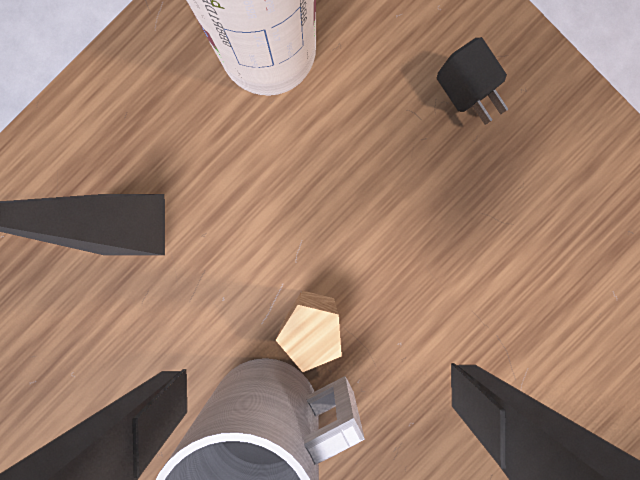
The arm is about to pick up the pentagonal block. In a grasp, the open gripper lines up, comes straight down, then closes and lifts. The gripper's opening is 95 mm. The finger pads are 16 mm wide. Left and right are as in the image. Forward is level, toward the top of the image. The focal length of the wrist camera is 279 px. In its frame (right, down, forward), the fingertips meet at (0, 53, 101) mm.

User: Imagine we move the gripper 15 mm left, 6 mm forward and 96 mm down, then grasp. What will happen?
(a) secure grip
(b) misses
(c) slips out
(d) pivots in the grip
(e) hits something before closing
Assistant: a

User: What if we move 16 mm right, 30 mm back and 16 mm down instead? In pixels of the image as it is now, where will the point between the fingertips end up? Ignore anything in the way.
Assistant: (357, 436)

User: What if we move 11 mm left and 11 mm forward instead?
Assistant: (288, 357)

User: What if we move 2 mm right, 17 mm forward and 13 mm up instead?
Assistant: (327, 357)

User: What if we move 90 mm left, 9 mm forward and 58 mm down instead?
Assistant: (160, 318)
